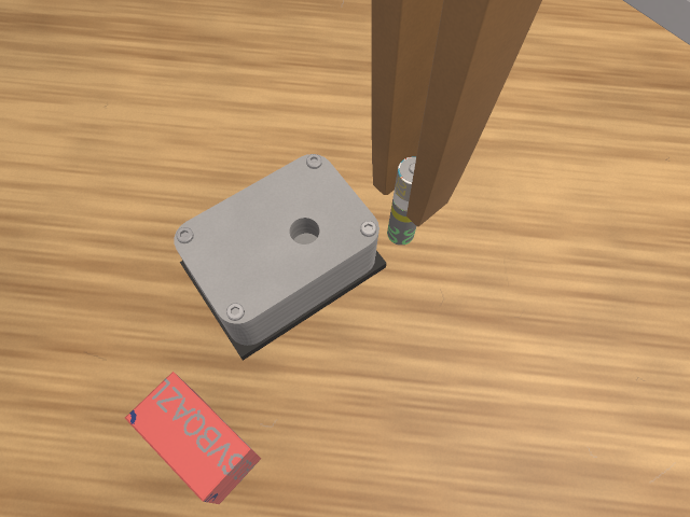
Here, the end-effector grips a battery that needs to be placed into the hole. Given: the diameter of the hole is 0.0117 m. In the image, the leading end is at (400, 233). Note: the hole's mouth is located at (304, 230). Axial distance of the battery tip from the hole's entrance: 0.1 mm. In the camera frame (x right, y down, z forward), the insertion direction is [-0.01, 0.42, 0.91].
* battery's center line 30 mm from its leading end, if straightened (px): (409, 192)
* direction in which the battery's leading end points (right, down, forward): [-0.01, 0.42, 0.91]
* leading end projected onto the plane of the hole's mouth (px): (400, 233)
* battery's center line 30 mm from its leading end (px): (409, 192)
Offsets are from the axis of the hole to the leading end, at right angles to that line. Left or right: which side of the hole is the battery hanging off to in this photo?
right
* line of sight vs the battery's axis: 28°
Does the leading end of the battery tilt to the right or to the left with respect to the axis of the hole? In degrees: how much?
0°
